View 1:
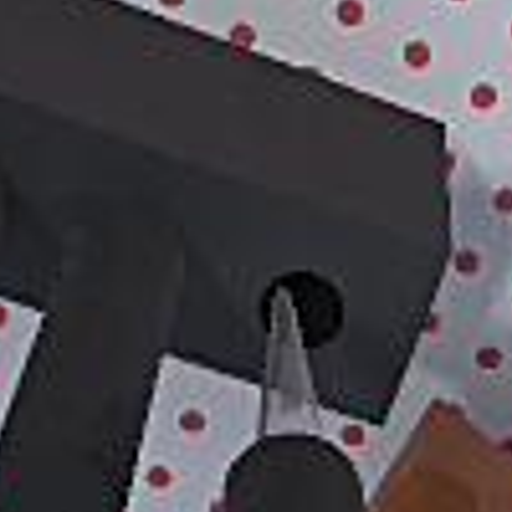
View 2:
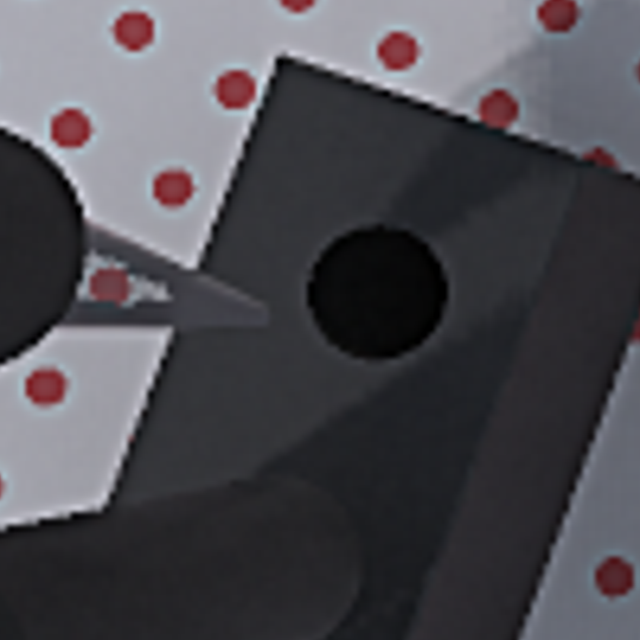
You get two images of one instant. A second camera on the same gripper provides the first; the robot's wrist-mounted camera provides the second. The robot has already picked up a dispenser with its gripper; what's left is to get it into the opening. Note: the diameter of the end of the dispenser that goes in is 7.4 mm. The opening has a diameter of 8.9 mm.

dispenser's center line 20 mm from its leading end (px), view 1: (286, 373)
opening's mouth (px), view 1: (301, 311)
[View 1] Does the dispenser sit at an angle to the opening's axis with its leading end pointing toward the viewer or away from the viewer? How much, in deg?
1 degree away
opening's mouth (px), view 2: (377, 292)
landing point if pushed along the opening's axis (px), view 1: (286, 265)
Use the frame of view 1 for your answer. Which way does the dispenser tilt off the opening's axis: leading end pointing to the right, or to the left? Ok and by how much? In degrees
4 degrees left
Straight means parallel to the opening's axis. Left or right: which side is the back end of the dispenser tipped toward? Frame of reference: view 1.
Right
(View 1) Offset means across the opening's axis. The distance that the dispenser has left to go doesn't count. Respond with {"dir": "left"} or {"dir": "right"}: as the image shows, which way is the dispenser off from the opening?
{"dir": "left"}
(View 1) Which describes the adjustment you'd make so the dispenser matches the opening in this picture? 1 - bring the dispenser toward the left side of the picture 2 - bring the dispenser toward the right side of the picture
2
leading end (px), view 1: (282, 295)
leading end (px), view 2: (258, 315)
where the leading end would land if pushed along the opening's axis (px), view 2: (297, 315)
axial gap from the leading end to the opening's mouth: 8.7 mm
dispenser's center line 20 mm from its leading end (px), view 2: (148, 291)
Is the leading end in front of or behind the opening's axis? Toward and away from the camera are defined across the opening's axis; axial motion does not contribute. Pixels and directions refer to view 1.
in front
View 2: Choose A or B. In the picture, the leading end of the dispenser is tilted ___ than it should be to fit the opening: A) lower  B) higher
A
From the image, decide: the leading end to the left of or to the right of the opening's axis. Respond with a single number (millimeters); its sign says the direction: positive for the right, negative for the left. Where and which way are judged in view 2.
-5.0
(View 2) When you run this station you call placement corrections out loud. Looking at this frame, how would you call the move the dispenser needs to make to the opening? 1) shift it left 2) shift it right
2
